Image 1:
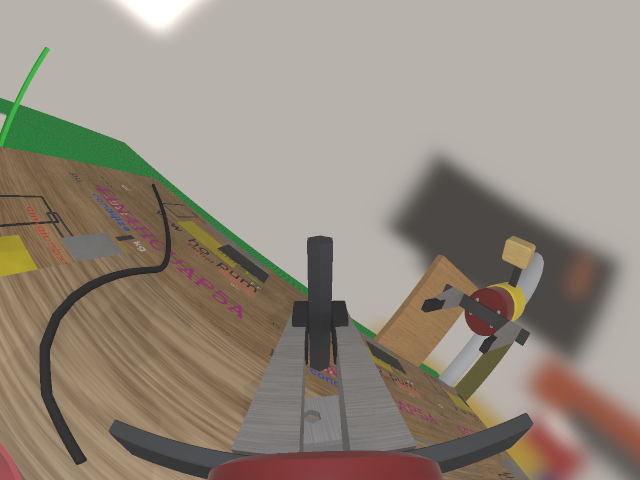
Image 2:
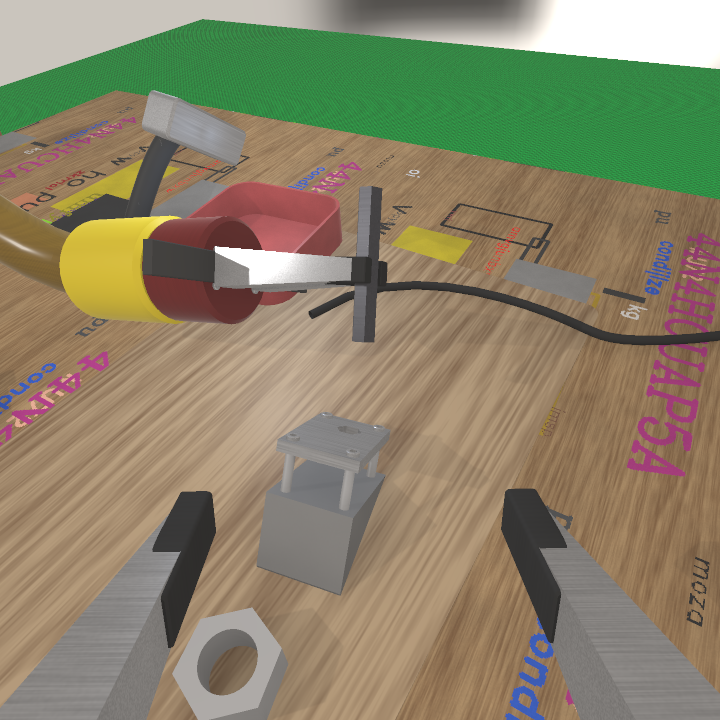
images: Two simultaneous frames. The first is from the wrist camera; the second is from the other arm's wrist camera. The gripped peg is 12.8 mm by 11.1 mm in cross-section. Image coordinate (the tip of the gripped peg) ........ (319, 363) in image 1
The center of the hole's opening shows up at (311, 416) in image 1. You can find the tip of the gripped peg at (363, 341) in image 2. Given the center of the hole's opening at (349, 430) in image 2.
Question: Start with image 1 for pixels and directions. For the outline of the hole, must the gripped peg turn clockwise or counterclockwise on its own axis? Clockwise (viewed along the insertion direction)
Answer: counterclockwise
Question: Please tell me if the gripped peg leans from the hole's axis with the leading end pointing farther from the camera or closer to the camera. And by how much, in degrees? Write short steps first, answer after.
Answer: If it were straight, the gripped peg would be seen about 51° from end-on
It's seen about 43° from end-on
Its rear end leans 51 - 43 = 8° closer to the camera, so its leading end points farther from the camera
=> farther, 8°
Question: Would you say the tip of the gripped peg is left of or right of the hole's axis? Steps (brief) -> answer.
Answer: Leading end at (319, 363), hole at (311, 416)
Gap along the axis ≈ 48.7 mm
Pushed straight in, it lands at (316, 415)
Its miss has a component of 4.6 px right
Scale that way ≈ 1.47 px/mm
Offset = 4.6 / 1.47 = 3.1 mm
=> right
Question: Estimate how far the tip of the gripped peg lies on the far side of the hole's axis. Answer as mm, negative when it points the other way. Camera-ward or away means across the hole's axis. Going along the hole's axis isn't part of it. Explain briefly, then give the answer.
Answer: Image 1: leading end at (319, 363), hole at (311, 416)
Image 2: leading end at (363, 341), hole at (349, 430)
Let g be the gap along the axis, d the offset away from image 1's camera, and s the offset to the right in image 1
s ≈ 3.1 mm
In image 1 it looks 32.0 mm out along the axis: 0.63 g + 0.78 d - 0.01 s = 32.0
In image 2 it looks 45.2 mm out along the axis: 0.95 g - 0.15 d - 0.28 s = 45.2
Solving: g = 48.8 mm, d = 1.7 mm
=> 1.7
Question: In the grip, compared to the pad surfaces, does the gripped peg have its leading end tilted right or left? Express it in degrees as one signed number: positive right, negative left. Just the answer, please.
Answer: 0
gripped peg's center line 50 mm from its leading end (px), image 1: (319, 292)
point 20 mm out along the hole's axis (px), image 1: (312, 397)
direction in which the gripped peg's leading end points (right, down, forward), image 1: [0.00, 0.94, 0.33]
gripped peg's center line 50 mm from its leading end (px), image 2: (368, 242)
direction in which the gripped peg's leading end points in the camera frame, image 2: [-0.05, 1.00, 0.08]
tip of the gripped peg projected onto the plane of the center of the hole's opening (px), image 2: (348, 432)
